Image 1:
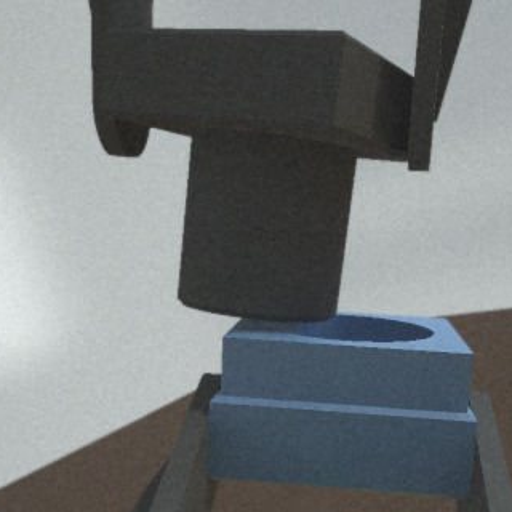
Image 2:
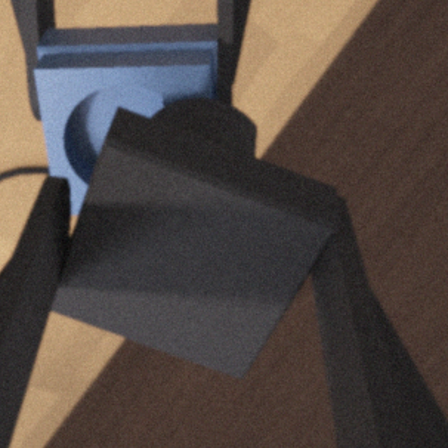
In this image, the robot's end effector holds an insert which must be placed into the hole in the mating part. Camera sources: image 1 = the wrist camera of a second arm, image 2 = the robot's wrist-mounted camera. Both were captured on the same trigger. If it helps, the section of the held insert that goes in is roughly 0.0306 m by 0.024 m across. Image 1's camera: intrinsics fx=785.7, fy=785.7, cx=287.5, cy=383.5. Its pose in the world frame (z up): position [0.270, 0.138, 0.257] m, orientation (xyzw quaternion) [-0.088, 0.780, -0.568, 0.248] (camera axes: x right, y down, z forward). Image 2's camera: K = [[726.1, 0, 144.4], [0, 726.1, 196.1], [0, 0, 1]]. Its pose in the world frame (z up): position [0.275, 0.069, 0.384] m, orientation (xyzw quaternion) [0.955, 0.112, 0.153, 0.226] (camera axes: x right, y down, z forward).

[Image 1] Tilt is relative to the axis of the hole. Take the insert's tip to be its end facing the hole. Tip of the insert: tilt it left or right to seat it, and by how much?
Right by 4°

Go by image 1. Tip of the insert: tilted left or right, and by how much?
Left by 4°

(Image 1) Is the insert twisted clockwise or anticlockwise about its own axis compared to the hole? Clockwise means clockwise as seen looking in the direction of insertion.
clockwise

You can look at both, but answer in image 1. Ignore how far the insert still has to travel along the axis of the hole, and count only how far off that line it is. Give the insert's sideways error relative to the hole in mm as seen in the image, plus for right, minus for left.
-17 mm

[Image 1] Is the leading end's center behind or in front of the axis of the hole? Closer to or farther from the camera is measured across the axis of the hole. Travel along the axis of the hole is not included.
behind

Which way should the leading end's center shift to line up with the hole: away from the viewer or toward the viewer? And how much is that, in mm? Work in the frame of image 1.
toward, 3 mm
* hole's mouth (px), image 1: (348, 326)
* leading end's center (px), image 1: (254, 308)
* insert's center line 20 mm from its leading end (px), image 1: (266, 199)
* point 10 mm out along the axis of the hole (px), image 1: (352, 271)
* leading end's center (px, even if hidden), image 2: (201, 154)
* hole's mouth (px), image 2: (127, 145)
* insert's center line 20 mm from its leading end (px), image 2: (193, 202)
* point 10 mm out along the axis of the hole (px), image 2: (122, 166)
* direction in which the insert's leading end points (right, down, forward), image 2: [0.15, -0.55, 0.82]
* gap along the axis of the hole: 2 mm
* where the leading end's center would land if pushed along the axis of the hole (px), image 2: (201, 150)
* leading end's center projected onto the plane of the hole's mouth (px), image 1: (253, 319)
